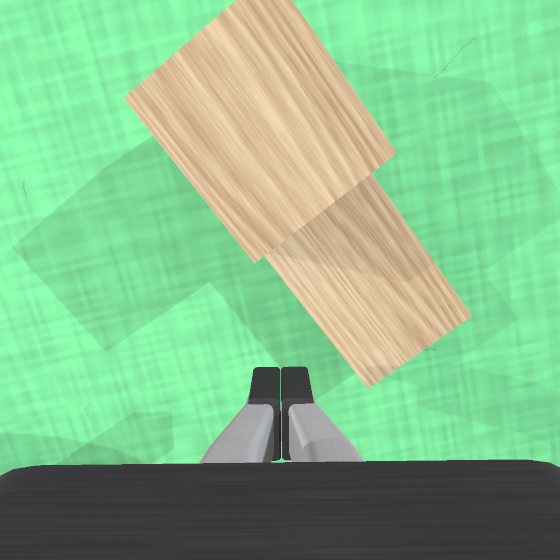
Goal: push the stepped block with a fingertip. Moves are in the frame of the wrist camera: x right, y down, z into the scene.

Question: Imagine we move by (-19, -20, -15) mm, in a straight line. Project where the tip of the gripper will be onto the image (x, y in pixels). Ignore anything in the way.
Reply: (215, 337)

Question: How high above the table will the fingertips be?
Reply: 55 mm

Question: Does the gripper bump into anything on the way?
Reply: No

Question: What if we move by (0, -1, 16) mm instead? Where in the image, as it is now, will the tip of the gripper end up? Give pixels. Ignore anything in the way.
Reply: (280, 376)

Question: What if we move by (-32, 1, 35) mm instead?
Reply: (204, 371)

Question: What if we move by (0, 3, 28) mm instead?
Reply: (280, 379)
